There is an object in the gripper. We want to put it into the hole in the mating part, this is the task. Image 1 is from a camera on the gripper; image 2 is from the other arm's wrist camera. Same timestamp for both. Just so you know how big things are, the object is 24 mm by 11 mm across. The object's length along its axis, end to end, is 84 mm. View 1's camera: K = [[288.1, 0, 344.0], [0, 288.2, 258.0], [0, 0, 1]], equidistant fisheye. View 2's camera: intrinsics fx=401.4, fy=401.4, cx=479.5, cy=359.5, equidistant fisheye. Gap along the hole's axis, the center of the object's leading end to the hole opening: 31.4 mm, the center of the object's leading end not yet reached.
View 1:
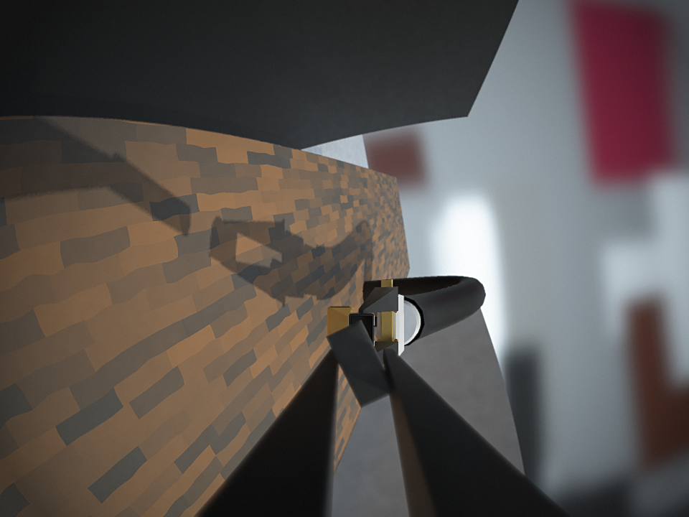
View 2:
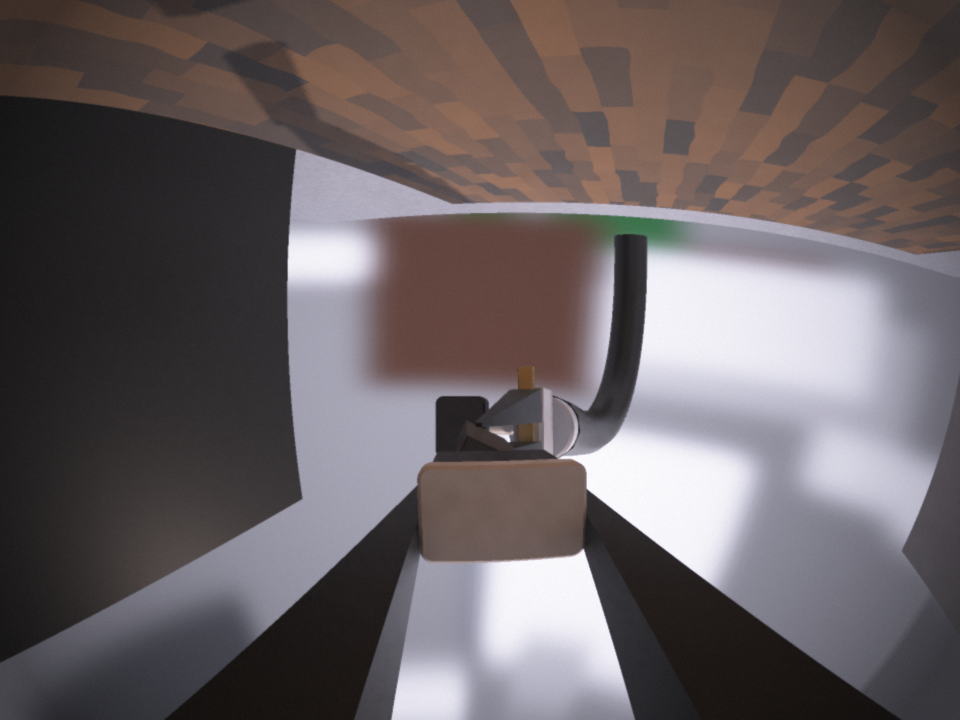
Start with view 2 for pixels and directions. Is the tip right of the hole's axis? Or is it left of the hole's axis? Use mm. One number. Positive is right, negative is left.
2

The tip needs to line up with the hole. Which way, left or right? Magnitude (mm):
Left, 2 mm

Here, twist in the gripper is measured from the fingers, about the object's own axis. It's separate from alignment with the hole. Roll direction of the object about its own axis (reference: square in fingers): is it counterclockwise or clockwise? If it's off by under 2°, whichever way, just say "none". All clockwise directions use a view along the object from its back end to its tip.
Counterclockwise

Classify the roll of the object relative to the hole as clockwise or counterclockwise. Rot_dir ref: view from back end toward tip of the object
Counterclockwise

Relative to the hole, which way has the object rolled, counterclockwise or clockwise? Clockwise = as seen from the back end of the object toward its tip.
Counterclockwise

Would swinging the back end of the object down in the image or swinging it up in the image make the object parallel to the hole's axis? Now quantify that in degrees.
Down, 1°

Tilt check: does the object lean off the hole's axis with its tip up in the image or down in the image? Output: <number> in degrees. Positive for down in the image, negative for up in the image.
1
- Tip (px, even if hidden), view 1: (361, 342)
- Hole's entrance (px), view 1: (361, 335)
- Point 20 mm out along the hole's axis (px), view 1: (361, 337)
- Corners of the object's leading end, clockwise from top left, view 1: (346, 328), (360, 321), (377, 355), (362, 362)
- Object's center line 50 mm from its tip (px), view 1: (361, 352)
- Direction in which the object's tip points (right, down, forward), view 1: [0.06, 0.21, 0.98]
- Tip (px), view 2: (491, 463)
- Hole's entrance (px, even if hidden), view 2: (491, 481)
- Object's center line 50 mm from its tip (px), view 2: (484, 445)
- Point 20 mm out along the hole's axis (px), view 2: (487, 469)
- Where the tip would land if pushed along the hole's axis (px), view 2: (499, 481)
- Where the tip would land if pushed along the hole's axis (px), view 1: (361, 338)
